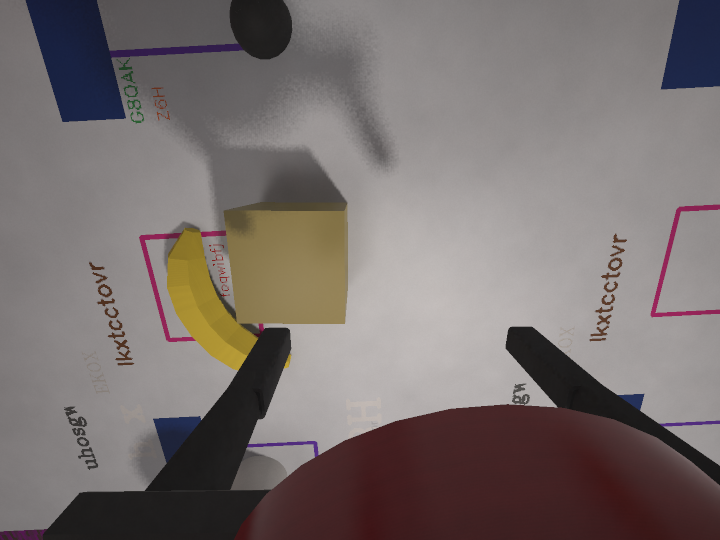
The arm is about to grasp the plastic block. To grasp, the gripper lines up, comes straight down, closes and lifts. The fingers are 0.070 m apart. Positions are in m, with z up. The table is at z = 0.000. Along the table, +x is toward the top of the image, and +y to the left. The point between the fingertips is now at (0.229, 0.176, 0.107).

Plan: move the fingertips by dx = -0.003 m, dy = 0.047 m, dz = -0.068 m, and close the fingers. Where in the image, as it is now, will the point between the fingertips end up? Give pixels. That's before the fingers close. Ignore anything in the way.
(294, 280)

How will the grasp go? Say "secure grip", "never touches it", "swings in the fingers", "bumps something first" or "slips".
secure grip

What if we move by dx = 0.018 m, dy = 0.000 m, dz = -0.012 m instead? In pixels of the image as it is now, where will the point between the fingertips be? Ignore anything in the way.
(396, 274)

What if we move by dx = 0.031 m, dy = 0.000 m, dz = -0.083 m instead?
(380, 215)

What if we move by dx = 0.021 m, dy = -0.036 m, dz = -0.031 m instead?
(479, 252)

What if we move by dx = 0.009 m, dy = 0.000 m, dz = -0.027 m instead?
(390, 284)

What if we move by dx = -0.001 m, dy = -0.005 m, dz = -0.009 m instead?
(410, 329)

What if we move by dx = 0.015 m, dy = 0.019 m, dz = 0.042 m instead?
(325, 385)

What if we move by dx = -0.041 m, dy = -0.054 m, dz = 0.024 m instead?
(592, 505)
